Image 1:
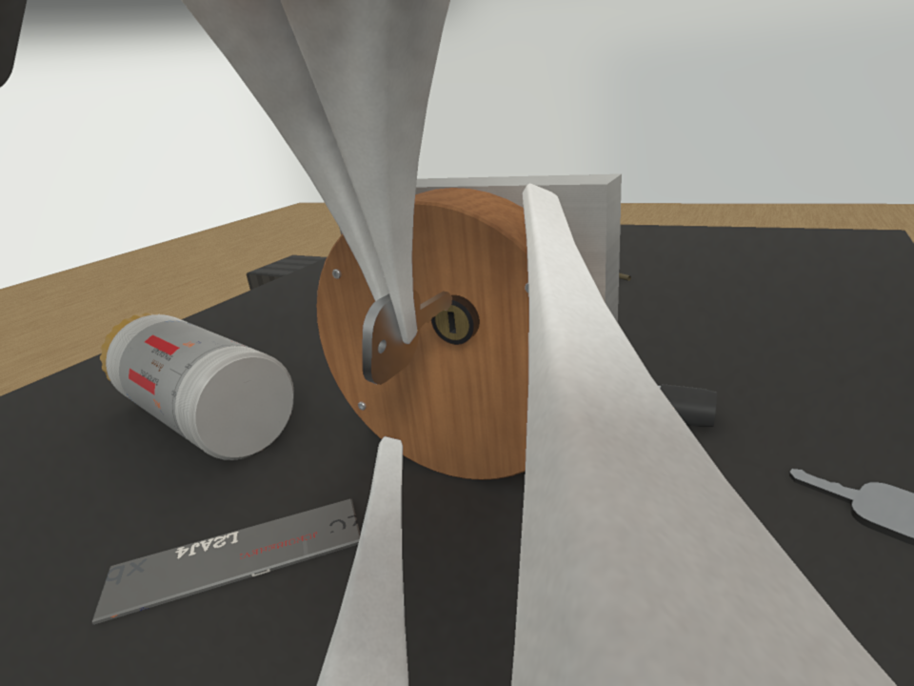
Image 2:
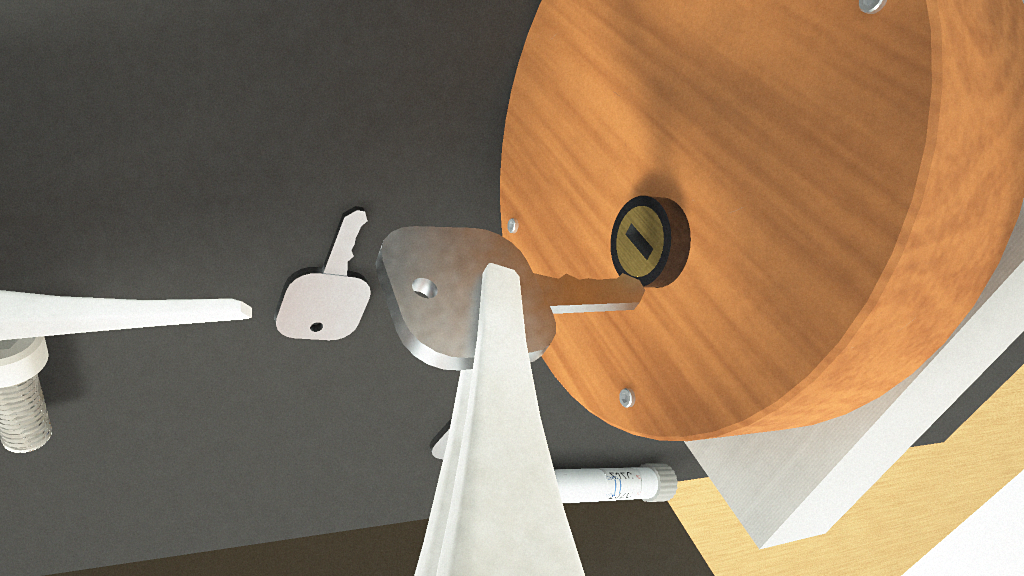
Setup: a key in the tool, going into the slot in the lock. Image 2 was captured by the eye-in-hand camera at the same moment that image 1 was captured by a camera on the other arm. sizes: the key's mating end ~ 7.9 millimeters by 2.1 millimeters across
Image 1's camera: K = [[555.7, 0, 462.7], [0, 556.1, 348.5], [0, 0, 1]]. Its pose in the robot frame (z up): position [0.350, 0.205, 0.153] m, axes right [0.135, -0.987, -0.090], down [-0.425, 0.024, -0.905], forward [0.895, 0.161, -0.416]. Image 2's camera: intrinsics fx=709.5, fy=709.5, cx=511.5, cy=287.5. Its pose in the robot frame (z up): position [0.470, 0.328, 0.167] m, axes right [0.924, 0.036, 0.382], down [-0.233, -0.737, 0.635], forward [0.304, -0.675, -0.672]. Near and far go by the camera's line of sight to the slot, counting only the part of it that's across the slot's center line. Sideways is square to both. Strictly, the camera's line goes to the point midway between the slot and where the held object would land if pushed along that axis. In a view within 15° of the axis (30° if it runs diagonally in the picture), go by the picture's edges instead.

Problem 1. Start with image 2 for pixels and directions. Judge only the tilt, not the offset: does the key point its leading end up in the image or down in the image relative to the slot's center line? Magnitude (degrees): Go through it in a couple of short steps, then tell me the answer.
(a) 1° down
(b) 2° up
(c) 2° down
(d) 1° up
Leading end at (639, 288)
30 mm back along its center line: (500, 292)
If it were straight, that would be at (497, 285)
The difference has a component of 7.1 px down in the image
At about 6.17 px/mm, that's 7.1 / 6.17 = 1.2 mm
Its tail end leans asin(1.2 / 30) = 2° that way, so its leading end points up in the image
So: b
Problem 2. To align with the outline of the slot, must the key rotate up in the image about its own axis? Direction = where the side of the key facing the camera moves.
Yes
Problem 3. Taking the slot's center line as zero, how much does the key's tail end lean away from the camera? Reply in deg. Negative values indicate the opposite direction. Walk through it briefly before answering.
Leading end at (639, 288)
30 mm back along its center line: (500, 292)
If it were straight, that would be at (497, 285)
The difference has a component of 3.0 px towards the camera
At about 3.06 px/mm, that's 3.0 / 3.06 = 1.0 mm
Its tail end leans asin(1.0 / 30) = 2° that way, so its leading end points away from the camera
So: -2
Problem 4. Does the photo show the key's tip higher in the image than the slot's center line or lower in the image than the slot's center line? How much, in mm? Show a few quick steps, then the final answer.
Leading end at (639, 288), slot at (639, 241)
Gap along the axis ≈ 5.4 mm
Pushed straight in, it lands at (661, 289)
Its miss has a component of 46.9 px down in the image
Scale that way ≈ 5.21 px/mm
Offset = 46.9 / 5.21 = 9.0 mm
So: Lower, 9.0 mm
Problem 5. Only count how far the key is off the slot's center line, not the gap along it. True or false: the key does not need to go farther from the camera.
False
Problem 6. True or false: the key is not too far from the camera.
True
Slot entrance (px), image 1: (451, 322)
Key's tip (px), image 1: (449, 299)
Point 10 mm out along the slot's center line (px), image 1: (438, 333)
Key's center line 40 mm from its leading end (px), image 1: (385, 340)
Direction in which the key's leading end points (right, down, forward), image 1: [0.44, -0.37, 0.82]
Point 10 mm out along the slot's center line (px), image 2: (598, 238)
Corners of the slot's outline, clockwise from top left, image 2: (631, 222), (653, 248), (647, 260), (625, 234)
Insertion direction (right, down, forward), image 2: [0.86, 0.02, 0.51]
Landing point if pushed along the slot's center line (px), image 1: (456, 294)
